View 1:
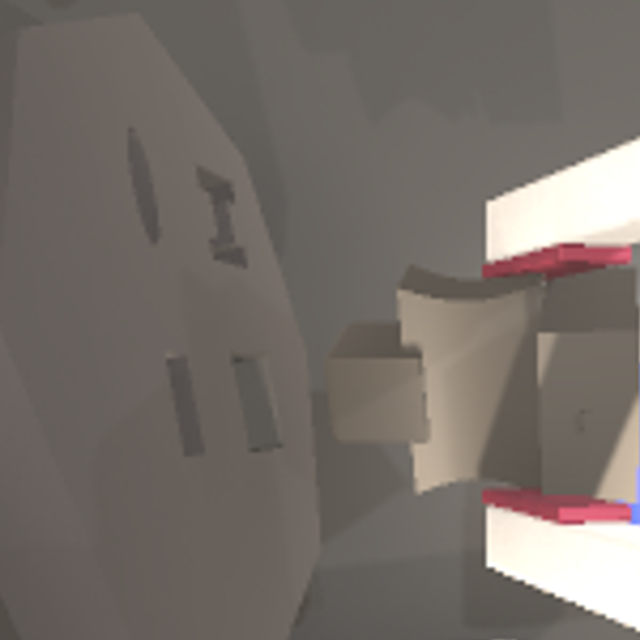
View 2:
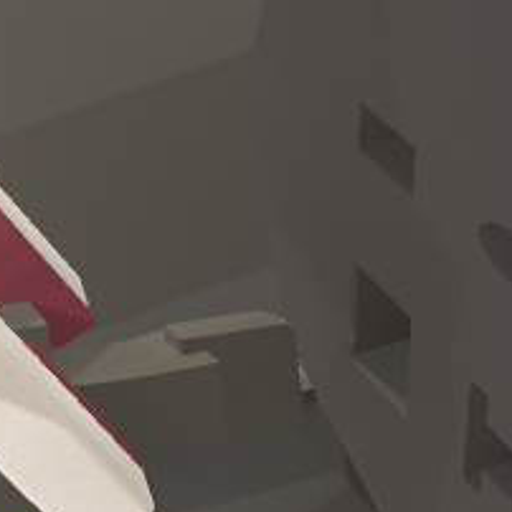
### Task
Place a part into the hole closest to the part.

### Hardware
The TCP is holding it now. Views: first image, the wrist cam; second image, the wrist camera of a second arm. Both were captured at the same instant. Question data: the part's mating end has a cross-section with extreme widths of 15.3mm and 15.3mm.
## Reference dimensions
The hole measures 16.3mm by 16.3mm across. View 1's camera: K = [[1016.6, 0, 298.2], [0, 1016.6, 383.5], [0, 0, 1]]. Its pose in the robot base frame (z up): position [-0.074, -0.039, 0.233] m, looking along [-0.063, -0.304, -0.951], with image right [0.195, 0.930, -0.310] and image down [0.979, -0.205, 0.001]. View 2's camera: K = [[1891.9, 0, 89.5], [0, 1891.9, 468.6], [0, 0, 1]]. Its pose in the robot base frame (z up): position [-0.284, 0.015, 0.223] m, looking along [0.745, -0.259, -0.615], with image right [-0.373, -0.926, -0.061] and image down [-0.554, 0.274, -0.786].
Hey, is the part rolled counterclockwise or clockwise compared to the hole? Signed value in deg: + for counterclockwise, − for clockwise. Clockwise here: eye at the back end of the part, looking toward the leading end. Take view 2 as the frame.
+25
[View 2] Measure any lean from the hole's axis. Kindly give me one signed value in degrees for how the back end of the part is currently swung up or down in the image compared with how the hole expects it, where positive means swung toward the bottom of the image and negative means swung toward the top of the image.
-7°
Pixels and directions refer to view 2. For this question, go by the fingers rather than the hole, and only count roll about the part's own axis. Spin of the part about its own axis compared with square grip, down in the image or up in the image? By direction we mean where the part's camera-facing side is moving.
Up
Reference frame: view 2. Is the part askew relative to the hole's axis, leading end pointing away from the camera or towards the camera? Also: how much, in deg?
Towards, 10°
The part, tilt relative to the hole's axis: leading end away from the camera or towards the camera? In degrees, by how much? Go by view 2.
Towards, 10°
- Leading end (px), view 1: [337, 380]
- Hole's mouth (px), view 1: [258, 400]
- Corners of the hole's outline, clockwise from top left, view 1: [232, 354], [265, 356], [282, 443], [251, 448]
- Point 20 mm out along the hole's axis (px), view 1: [366, 377]
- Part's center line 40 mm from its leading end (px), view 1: [579, 380]
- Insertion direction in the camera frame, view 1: [-0.93, 0.21, 0.30]
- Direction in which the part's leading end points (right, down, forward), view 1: [-0.95, 0.00, 0.30]
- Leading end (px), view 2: [288, 367]
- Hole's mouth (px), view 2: [378, 338]
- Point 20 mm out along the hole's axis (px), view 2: [254, 374]
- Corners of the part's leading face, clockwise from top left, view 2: [272, 314], [294, 326], [305, 422], [283, 405]
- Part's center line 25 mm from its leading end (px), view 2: [118, 394]
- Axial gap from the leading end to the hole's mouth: 14.8 mm
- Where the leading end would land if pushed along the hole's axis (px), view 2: [380, 340]
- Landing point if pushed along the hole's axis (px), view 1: [258, 398]
